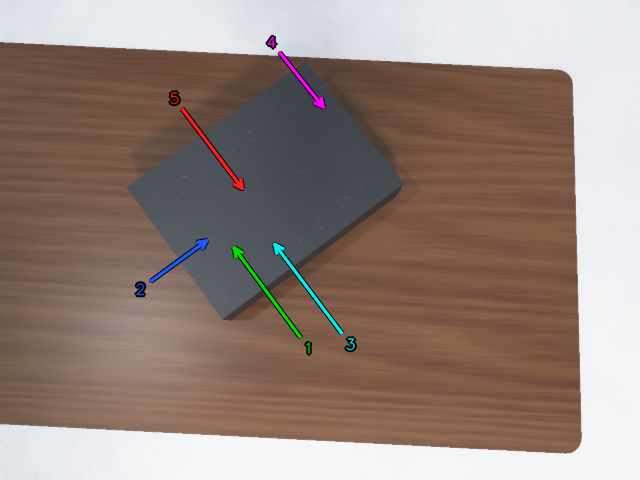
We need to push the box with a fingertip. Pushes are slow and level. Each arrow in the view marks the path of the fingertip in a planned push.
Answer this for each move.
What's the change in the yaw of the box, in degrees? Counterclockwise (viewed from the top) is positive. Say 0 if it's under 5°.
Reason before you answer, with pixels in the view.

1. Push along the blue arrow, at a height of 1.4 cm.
Center of mass: (268, 192)
Path: (151, 280) to (206, 240)
Looking along the push, its line passes 0.1 cm right of the center of mass.
That leaves almost no lever to turn it.
Answer: 0
